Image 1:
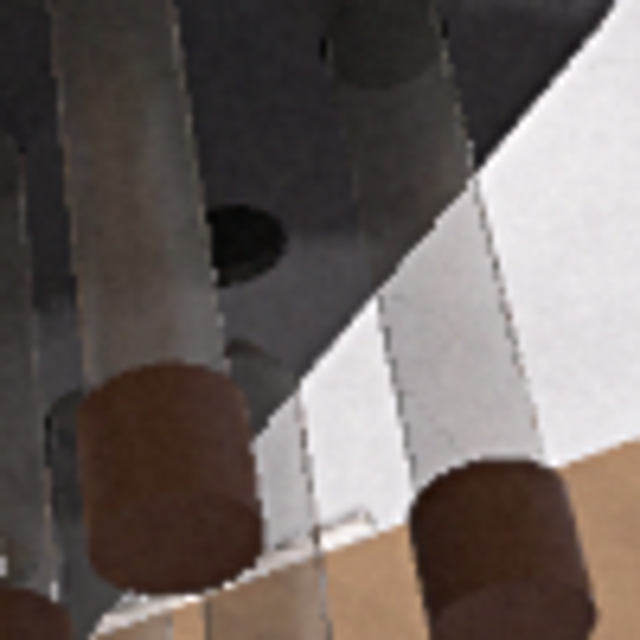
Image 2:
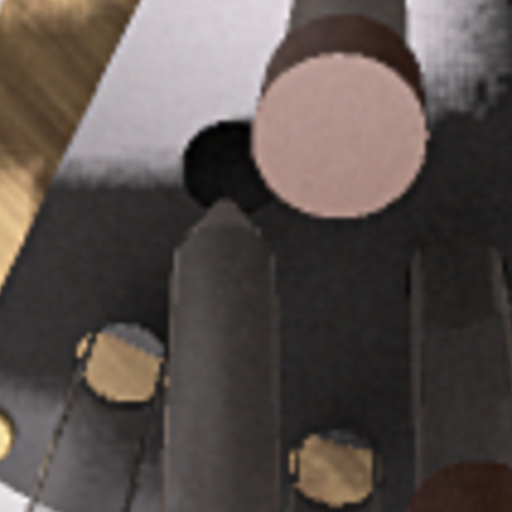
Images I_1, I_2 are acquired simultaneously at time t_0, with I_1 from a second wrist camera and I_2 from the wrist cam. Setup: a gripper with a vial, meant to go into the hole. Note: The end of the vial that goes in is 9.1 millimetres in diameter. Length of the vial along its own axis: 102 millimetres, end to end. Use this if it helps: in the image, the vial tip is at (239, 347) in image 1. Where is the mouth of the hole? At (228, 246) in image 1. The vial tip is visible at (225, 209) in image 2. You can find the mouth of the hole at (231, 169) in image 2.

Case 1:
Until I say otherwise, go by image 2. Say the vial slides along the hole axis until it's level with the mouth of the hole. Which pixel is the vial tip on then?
(235, 168)
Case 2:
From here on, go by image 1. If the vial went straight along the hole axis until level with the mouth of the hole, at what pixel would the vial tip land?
(224, 247)
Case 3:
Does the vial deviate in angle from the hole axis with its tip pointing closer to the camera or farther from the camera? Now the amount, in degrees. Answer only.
farther, 16°
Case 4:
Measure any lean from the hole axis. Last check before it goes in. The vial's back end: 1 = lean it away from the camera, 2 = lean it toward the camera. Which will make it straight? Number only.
1
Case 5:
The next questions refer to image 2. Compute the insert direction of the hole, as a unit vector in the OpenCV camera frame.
[0.17, -0.40, 0.90]
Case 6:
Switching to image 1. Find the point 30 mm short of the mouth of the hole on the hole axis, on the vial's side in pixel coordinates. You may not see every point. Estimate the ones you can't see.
(270, 522)
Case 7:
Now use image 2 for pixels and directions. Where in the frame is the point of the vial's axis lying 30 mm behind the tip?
(221, 435)
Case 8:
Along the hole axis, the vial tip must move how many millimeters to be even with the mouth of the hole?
11 mm
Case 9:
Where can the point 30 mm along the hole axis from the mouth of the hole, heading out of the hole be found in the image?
(202, 289)
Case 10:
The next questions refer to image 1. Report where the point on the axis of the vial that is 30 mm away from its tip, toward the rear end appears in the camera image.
(261, 568)
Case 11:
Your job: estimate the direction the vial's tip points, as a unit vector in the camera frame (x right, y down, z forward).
[0.00, -0.62, 0.79]
